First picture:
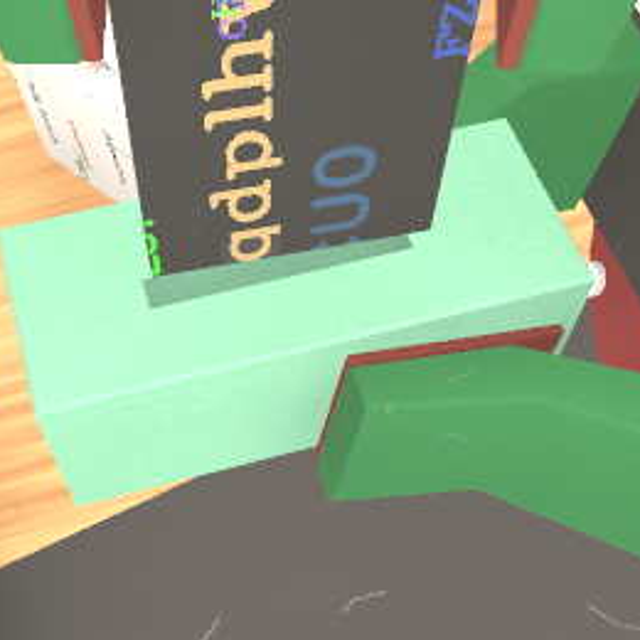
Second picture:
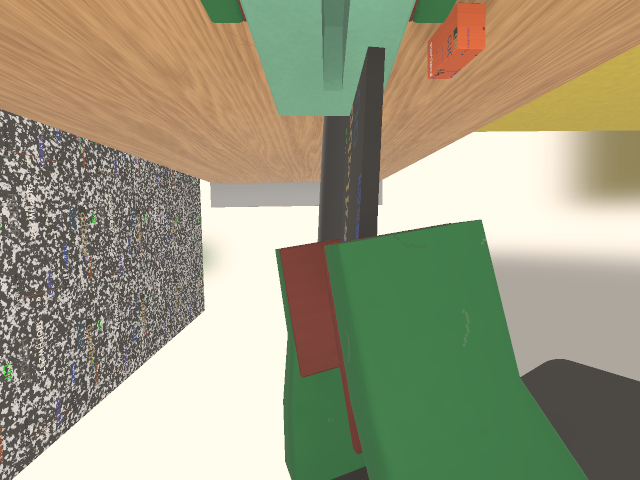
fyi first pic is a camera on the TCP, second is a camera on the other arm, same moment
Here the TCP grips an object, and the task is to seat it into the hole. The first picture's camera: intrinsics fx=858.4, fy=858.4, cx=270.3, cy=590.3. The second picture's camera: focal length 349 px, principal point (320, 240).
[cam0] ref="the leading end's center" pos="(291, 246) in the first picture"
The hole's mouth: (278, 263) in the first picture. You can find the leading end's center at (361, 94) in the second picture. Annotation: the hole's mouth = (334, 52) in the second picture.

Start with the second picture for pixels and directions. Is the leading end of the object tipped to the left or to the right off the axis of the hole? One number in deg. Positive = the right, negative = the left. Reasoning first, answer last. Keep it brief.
Leading end at (361, 94)
20 mm back along its center line: (355, 223)
If it were straight, that would be at (360, 223)
The difference has a component of 5.4 px to the left
At about 6.66 px/mm, that's 5.4 / 6.66 = 0.8 mm
Its rear end leans asin(0.8 / 20) = 2° that way, so its leading end points to the right
Final answer: +2

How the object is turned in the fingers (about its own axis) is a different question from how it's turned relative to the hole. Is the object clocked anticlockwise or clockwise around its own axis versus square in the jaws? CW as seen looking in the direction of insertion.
Anticlockwise

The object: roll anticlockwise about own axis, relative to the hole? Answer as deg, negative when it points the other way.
-3

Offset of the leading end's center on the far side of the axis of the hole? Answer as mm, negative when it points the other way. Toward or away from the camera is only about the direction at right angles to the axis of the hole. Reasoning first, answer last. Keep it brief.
The second picture: leading end at (361, 94), hole at (334, 52)
The first picture: leading end at (291, 246), hole at (278, 263)
Let g be the gap along the axis, d the offset away from the second picture's camera, and s the offset to the right in the second picture
s ≈ 4.4 mm
In the second picture it looks 5.7 mm out along the axis: 0.86 g + 0.51 d - 0.02 s = 5.7
In the first picture it looks 1.1 mm across the axis (right is positive): -0.94 d + 0.33 s = 1.1
Solving: g = 6.5 mm, d = 0.4 mm
Final answer: +0.4

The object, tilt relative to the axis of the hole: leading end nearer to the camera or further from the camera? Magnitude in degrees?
2 deg further

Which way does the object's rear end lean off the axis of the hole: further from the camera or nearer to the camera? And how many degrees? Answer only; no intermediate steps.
2 deg nearer
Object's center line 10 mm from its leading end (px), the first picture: (294, 139)
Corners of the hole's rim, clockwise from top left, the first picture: (141, 279), (400, 220), (413, 247), (149, 309)
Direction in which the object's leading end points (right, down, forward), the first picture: [-0.01, 0.42, 0.91]
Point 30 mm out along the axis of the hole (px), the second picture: (331, 246)
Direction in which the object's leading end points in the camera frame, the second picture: [0.06, -1.00, 0.07]
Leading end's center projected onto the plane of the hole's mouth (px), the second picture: (362, 53)
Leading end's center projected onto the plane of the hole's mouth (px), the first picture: (290, 299)

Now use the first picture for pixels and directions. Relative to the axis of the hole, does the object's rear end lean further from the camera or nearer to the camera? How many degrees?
3 deg further

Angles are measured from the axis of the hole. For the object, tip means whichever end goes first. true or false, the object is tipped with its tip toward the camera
true
